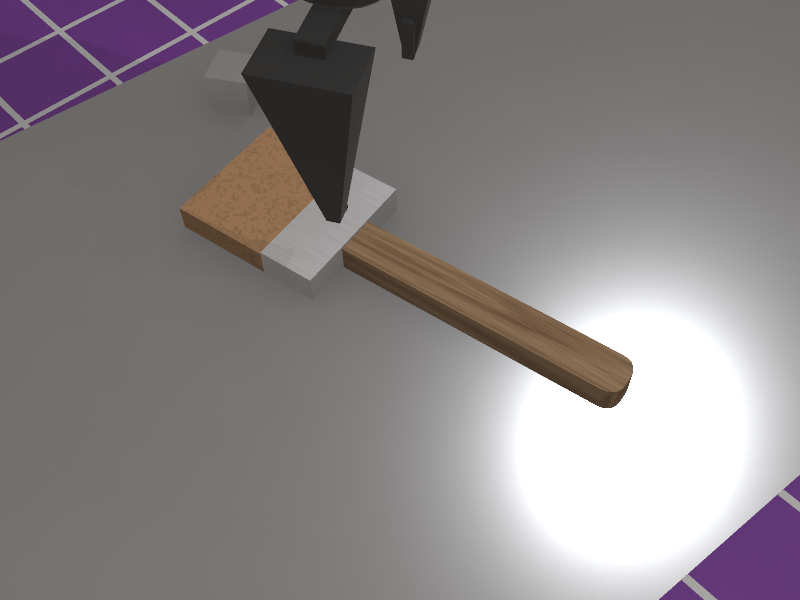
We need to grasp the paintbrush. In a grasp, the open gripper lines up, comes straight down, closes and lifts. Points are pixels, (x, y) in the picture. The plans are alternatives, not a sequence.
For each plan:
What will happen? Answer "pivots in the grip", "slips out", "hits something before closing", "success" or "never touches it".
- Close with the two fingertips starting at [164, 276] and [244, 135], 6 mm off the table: slips out
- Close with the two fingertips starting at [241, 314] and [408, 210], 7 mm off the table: success
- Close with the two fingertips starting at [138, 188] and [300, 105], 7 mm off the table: never touches it
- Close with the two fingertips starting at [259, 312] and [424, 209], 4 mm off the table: success
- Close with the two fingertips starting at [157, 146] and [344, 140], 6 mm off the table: slips out
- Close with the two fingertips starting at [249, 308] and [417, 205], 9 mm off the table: success
